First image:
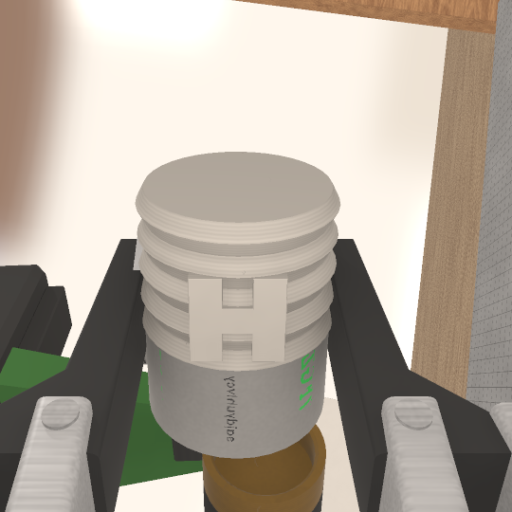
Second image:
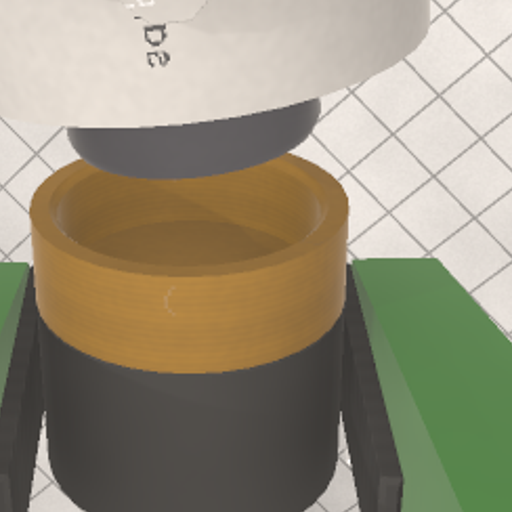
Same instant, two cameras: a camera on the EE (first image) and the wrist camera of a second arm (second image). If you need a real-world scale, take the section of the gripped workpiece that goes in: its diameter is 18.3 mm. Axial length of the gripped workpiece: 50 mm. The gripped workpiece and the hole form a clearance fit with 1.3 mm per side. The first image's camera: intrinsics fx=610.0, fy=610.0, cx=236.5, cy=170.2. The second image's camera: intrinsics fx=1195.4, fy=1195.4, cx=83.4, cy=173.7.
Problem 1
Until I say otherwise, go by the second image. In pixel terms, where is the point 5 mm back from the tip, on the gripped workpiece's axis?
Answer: (186, 63)

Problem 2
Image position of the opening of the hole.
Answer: (187, 199)

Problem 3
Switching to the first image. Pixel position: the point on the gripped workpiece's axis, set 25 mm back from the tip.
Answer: (237, 310)

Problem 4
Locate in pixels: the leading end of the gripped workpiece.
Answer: (236, 418)

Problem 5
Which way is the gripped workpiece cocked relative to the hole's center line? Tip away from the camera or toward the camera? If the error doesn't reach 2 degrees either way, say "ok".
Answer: Toward

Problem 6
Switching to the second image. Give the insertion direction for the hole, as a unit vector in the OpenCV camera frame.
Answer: [0.05, 0.91, 0.41]

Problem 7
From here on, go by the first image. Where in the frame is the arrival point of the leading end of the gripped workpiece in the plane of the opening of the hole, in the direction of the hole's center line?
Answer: (236, 448)

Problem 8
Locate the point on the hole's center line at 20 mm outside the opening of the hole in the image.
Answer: (265, 371)

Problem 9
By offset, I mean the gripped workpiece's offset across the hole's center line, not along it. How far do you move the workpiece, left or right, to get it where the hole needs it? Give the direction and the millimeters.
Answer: 5.5 mm right

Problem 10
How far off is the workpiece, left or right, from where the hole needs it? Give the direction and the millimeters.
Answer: 5.5 mm left

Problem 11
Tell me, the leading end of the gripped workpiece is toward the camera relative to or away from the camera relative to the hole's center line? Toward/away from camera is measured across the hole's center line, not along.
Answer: Toward

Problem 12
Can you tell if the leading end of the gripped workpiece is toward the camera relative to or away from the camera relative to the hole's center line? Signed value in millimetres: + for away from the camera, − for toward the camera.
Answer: -0.7

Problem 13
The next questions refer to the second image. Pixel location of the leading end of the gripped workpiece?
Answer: (193, 128)

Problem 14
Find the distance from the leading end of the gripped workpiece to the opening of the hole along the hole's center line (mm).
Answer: 8.3 mm

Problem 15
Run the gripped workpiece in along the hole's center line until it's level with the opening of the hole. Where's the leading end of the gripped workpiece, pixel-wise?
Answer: (195, 231)

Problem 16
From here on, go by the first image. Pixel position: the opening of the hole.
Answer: (263, 446)

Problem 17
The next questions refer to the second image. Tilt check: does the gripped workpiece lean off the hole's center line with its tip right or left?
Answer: Right

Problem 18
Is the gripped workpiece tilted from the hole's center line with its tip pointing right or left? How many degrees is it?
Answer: Right, 5 degrees
